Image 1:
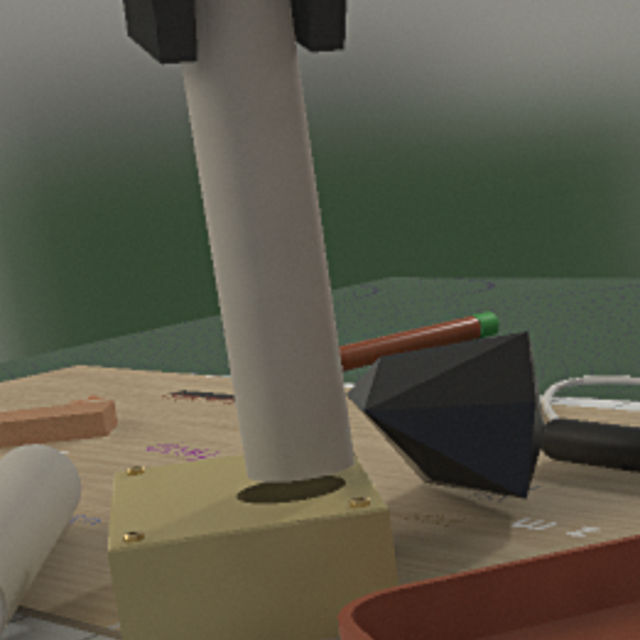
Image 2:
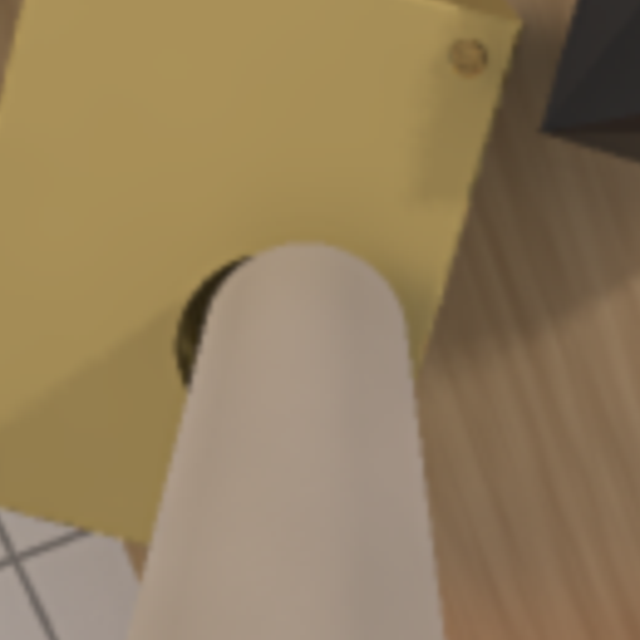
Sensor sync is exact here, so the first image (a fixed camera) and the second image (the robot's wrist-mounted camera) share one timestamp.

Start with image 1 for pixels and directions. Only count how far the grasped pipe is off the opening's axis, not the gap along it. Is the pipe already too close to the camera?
No

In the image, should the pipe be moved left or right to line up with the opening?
Left
